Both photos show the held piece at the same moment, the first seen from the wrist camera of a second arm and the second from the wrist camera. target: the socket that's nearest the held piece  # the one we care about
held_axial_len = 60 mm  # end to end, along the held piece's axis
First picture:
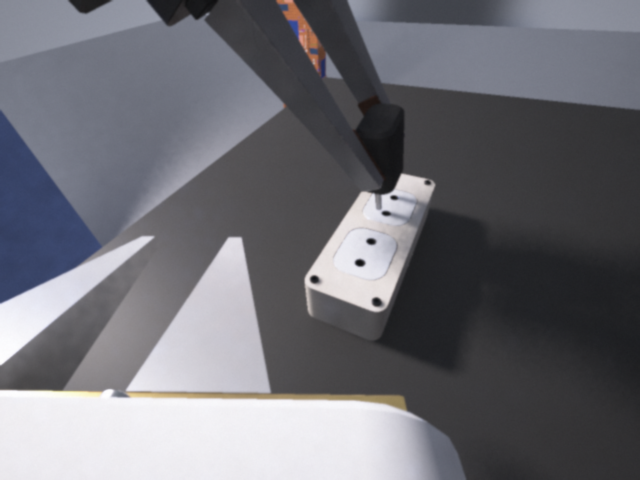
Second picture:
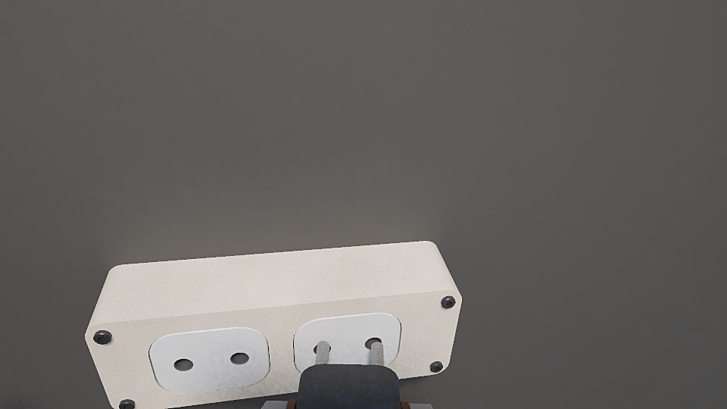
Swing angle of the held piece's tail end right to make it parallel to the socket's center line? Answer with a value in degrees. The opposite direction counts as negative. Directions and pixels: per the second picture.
+9
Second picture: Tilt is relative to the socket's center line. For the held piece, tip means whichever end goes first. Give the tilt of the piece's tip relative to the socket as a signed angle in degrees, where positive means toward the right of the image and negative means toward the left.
+9°
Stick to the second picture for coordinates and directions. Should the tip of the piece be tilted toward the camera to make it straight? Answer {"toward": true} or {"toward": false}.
{"toward": true}
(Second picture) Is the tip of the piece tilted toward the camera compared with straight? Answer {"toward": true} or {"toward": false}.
{"toward": false}
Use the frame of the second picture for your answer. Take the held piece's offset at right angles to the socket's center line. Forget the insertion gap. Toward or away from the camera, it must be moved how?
Away from the camera
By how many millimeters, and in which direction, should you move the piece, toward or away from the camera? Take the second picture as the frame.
5.3 mm away from the camera
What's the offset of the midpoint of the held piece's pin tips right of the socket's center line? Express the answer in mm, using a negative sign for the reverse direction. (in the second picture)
+0.9
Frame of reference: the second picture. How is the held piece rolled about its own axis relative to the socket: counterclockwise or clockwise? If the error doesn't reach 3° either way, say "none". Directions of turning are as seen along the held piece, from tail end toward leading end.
none
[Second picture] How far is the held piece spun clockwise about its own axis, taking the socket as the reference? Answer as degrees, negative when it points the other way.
0
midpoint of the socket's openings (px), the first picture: [390, 205]
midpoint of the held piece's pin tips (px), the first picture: [383, 198]
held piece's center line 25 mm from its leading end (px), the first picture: [382, 169]
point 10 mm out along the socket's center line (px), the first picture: [392, 193]
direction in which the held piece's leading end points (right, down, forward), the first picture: [0.19, 0.62, 0.77]
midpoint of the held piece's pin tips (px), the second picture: [350, 344]
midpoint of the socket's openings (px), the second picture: [347, 346]
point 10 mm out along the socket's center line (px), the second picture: [352, 368]
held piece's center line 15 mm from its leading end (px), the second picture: [349, 378]
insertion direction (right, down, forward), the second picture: [-0.18, -0.54, 0.82]
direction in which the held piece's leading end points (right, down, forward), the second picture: [0.00, -0.48, 0.88]
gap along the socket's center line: 4.0 mm
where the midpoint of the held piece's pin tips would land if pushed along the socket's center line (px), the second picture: [348, 336]
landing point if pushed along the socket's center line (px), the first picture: [382, 203]
